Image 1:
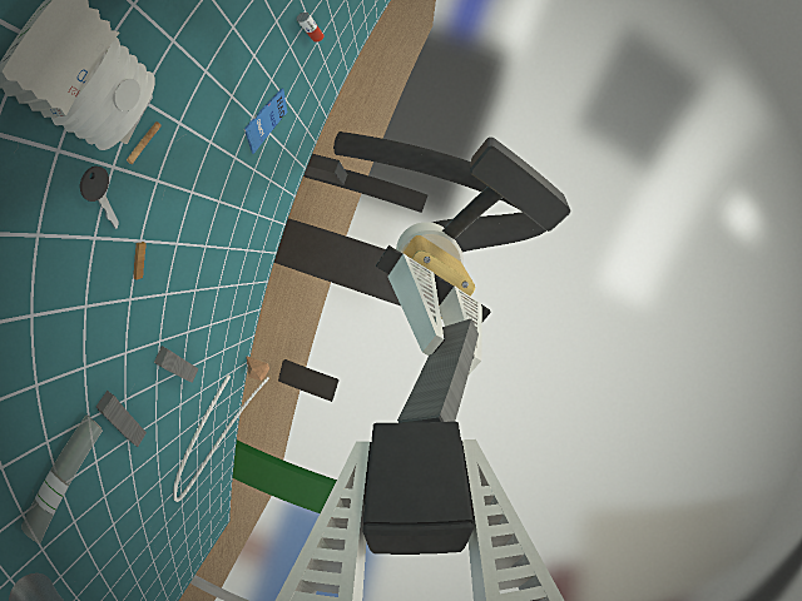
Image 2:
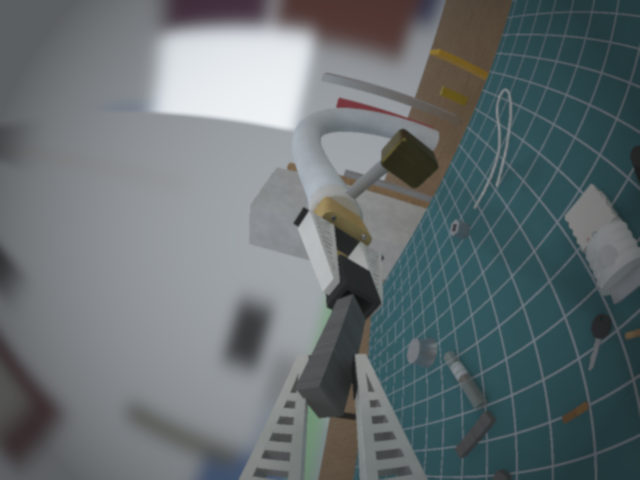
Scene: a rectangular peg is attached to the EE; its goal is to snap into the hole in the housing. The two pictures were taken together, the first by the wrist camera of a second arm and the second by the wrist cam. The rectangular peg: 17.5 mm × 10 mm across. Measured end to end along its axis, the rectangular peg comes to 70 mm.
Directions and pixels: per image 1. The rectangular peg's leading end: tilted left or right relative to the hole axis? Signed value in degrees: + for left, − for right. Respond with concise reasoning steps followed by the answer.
Leading end at (423, 428)
50 mm back along its center line: (452, 351)
If it were straight, that would be at (419, 347)
The difference has a component of 33.6 px right
At about 2.09 px/mm, that's 33.6 / 2.09 = 16.1 mm
Its rear end leans asin(16.1 / 50) = 19° that way, so its leading end points left
=> 19
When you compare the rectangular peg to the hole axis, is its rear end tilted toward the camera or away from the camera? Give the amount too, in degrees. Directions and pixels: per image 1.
Away, 2°
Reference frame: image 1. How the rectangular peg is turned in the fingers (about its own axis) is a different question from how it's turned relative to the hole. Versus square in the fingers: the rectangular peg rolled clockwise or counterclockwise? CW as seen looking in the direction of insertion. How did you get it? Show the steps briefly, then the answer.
Across its leading end, its midline runs from (404, 430) to (443, 426)
Square in the fingers, that would run from (410, 437) to (437, 419)
So it's rolled about 27° counterclockwise
=> Counterclockwise
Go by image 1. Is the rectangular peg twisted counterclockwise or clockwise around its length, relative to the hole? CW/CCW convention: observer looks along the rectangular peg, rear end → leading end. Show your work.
Across its leading end, its midline runs from (404, 430) to (443, 426)
Matched to the hole, that would run from (401, 423) to (445, 433)
So it's rolled about 28° clockwise
=> Clockwise
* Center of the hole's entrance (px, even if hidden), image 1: (415, 440)
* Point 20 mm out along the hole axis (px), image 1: (414, 399)
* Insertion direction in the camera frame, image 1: [-0.01, 0.46, -0.89]
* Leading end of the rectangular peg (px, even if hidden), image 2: (351, 309)
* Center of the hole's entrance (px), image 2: (354, 305)
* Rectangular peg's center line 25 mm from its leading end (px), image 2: (343, 333)
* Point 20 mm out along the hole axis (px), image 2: (359, 328)
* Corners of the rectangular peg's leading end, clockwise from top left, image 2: (338, 299), (352, 294), (364, 318), (350, 322)
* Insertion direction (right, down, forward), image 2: [-0.02, -0.39, 0.92]
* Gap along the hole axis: 5.3 mm
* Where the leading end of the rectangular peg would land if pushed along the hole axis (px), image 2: (350, 303)
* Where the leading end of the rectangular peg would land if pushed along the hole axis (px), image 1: (423, 440)
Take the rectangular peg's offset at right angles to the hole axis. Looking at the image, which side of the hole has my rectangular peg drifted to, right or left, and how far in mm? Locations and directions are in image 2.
Left, 2.0 mm
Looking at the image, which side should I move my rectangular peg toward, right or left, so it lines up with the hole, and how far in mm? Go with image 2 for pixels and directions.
Right, 2.0 mm
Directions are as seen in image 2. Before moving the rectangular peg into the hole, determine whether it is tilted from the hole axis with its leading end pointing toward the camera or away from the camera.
Away
